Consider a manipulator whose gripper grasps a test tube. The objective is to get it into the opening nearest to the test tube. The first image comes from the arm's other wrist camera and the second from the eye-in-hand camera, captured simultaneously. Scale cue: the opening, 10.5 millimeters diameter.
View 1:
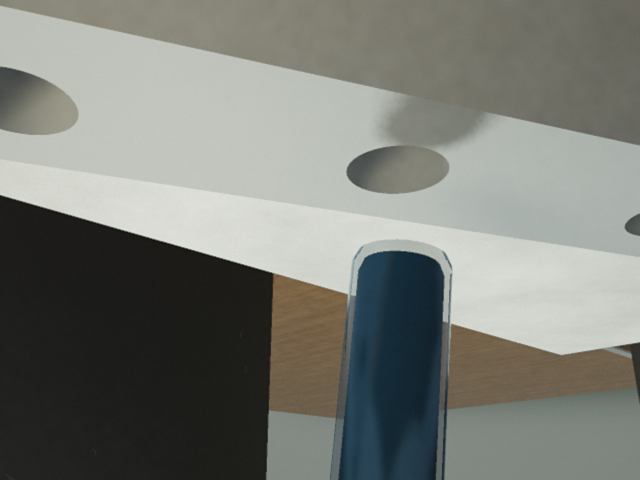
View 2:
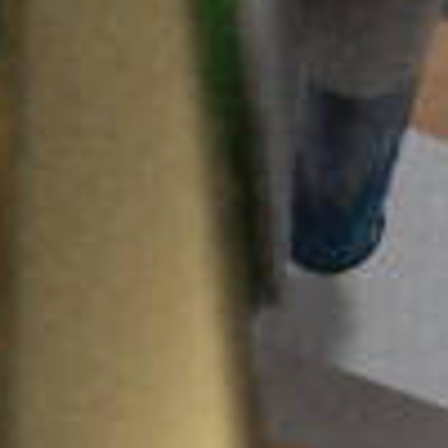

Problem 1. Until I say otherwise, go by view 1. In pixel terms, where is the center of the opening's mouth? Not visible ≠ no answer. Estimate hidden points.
(397, 171)
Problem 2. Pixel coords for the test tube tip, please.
(402, 256)
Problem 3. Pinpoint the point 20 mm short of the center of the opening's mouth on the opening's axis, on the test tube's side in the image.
(405, 367)
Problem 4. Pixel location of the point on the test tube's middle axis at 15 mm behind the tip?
(390, 425)
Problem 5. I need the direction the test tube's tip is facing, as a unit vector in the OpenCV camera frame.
[0.11, -0.92, 0.36]
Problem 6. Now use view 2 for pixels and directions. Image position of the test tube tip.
(326, 218)
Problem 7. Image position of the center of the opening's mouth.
(329, 220)
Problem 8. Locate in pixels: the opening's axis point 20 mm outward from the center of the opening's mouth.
(318, 143)
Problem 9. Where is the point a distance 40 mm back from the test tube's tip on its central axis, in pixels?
(363, 20)
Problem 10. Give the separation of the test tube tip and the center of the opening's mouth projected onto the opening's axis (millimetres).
10 mm
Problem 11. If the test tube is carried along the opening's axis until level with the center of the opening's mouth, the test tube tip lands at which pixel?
(331, 254)
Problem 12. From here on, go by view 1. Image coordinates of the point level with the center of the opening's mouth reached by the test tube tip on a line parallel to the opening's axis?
(398, 155)
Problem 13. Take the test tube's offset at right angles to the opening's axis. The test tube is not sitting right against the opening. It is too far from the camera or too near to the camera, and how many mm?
Too near to the camera, by 3 mm.
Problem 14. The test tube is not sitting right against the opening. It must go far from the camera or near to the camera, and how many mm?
Far from the camera, by 3 mm.
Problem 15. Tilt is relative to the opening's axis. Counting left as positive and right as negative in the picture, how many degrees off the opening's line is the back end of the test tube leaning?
6°
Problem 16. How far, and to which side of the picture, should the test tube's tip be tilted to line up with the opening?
6° to the left
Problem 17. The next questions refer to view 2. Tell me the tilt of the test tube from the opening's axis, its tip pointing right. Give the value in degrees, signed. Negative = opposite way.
-6
